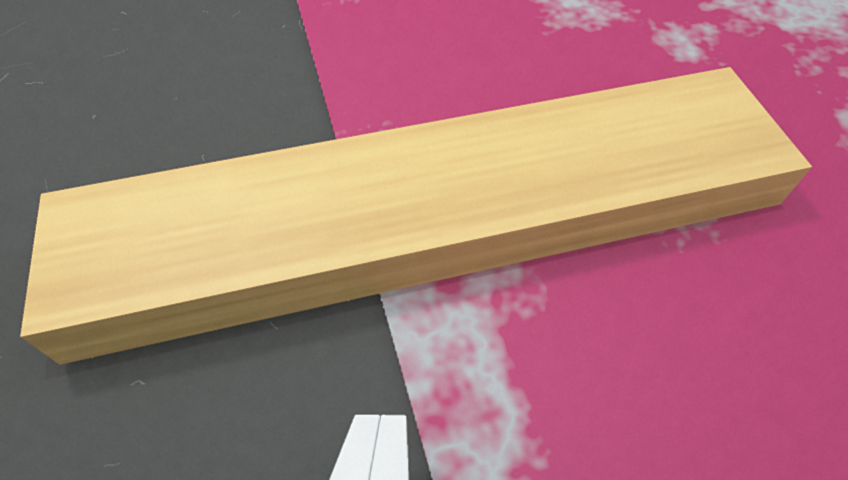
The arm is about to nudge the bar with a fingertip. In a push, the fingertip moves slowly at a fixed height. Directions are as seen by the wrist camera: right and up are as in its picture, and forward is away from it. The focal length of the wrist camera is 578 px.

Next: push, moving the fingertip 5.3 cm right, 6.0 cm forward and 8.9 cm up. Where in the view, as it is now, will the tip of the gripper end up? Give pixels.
(559, 98)

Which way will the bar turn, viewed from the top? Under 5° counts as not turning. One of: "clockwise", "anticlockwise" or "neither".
anticlockwise
